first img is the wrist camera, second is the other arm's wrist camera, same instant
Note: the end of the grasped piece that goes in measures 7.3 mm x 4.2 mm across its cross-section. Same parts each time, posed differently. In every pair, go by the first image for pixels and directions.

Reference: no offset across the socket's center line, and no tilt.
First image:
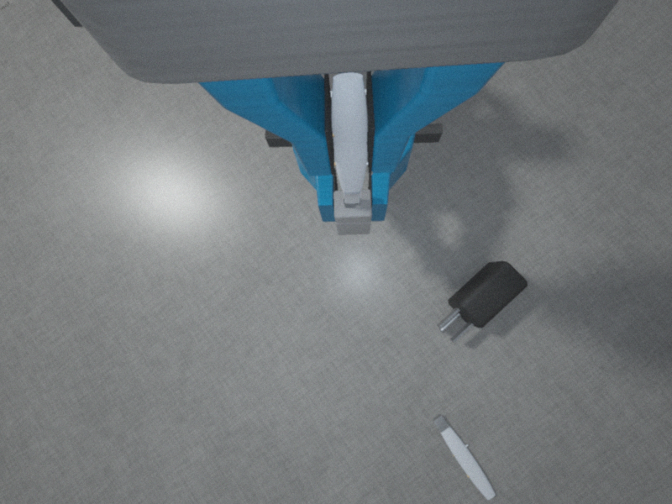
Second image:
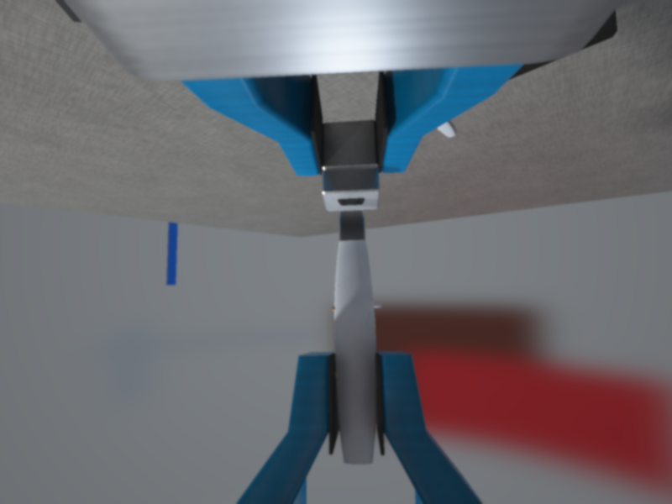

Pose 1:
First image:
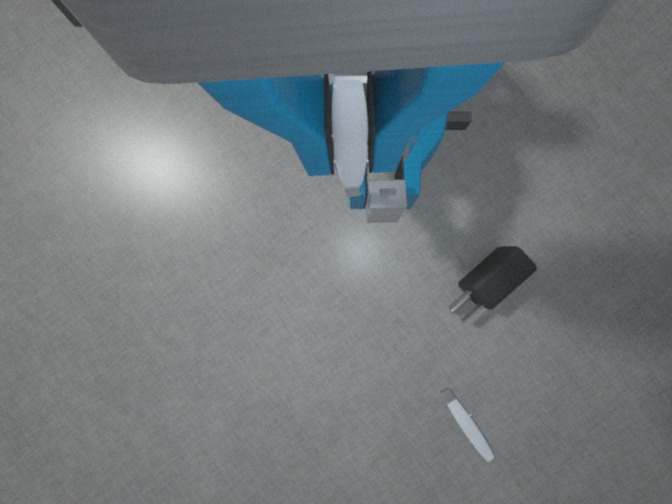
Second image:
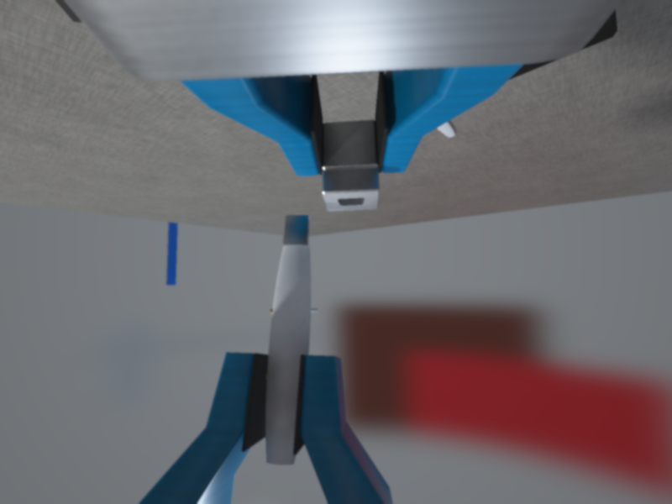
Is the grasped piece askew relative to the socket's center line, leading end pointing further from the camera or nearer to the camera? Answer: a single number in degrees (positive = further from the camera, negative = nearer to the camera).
1

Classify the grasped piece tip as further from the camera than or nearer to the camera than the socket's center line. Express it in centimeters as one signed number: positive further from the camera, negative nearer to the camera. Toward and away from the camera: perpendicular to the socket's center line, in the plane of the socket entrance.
-0.44

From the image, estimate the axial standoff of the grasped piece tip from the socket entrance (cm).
0.41 cm

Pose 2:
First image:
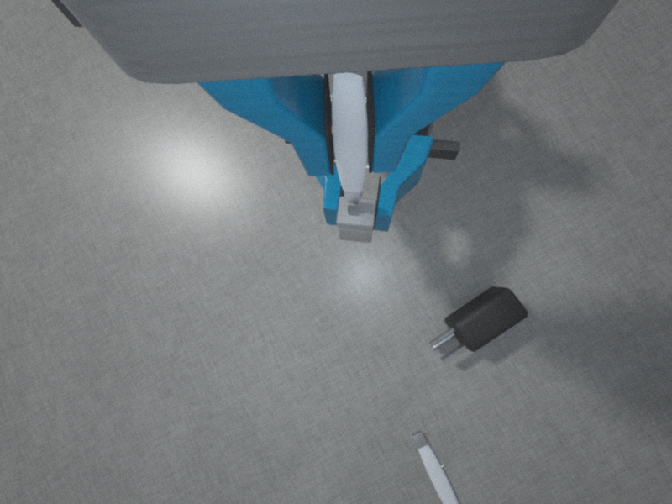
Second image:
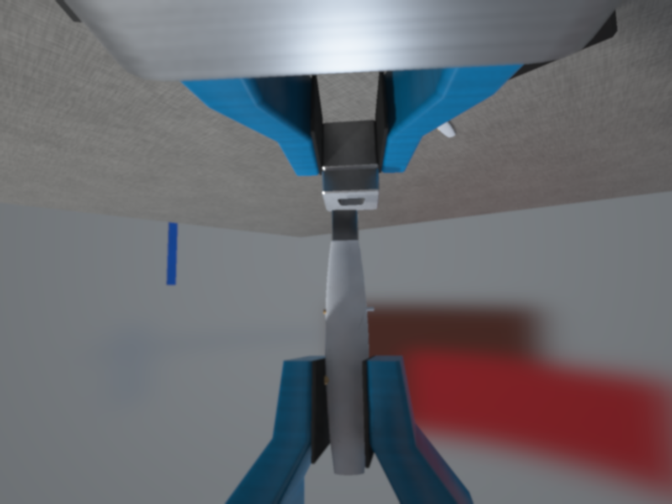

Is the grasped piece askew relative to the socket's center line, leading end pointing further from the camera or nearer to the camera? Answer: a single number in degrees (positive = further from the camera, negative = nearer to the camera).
0

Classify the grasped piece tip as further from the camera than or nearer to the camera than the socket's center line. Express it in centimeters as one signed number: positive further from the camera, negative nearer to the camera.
0.33

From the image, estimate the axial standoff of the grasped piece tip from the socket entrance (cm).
0.46 cm

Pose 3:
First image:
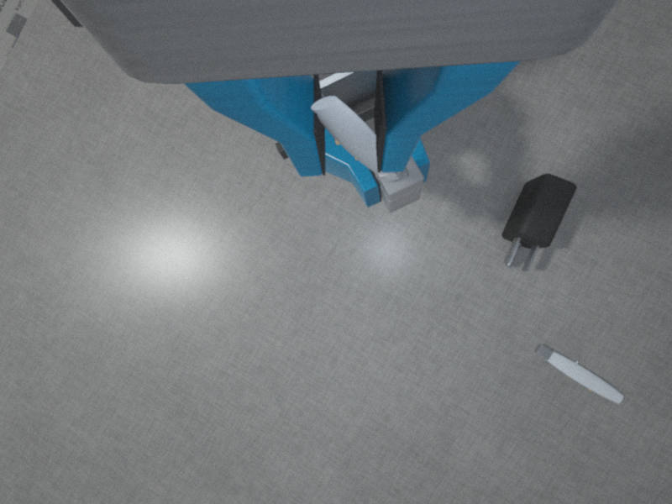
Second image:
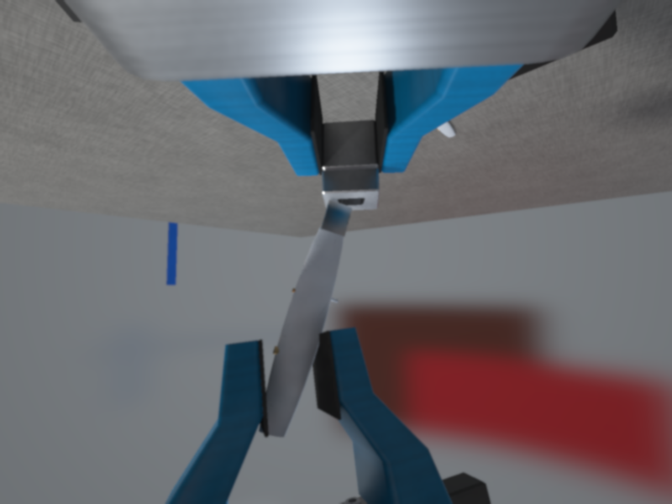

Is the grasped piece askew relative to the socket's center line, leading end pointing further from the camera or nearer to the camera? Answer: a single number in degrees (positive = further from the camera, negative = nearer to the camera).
10

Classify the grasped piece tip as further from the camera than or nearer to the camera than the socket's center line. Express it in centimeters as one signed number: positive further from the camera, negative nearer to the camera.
-0.14

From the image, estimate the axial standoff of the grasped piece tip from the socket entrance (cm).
0.11 cm

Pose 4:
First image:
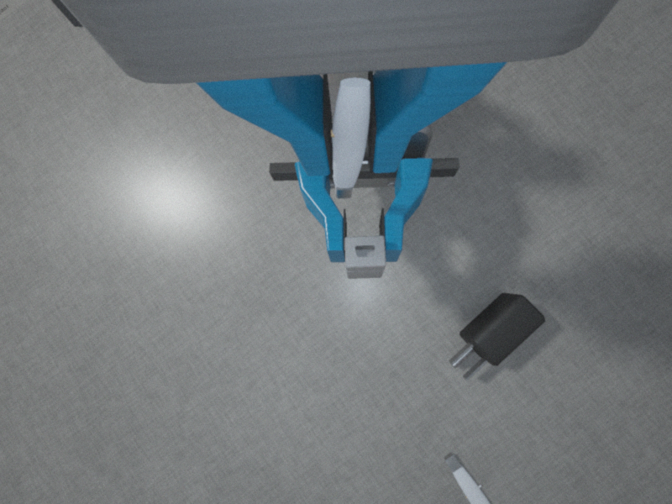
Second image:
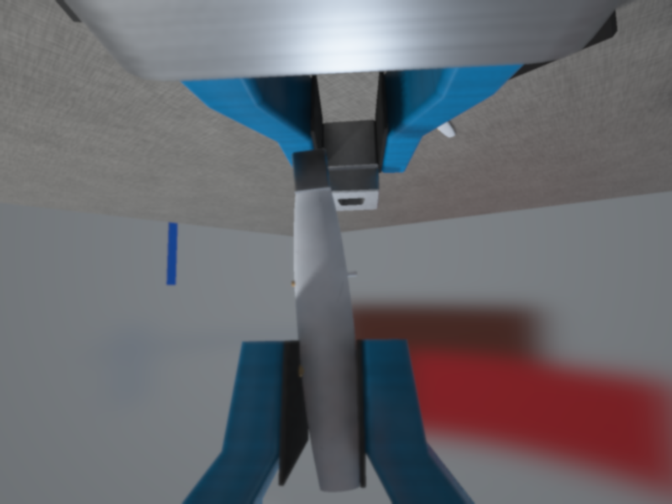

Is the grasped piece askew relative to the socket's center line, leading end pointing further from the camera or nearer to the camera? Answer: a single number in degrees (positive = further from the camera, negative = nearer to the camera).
4

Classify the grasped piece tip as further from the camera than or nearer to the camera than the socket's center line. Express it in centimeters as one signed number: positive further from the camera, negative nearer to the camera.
2.54

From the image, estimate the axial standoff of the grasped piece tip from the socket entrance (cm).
0.05 cm

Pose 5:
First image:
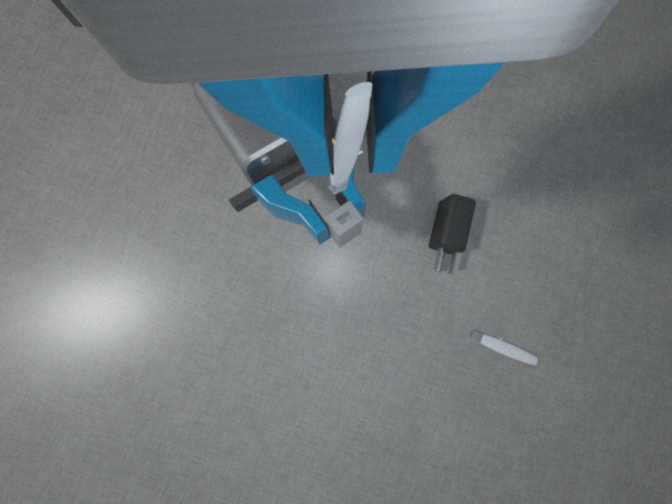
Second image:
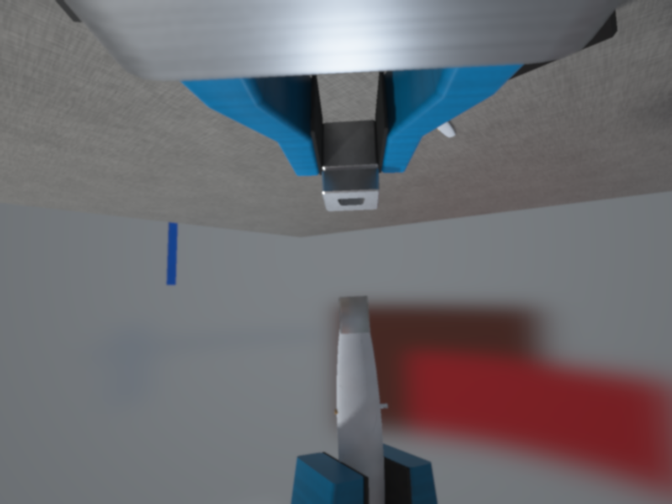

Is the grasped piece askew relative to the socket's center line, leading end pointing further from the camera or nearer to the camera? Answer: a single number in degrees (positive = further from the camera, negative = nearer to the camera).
6

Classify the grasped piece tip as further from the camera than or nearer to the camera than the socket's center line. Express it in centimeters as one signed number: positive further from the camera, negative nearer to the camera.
0.32

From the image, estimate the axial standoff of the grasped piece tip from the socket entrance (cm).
2.81 cm
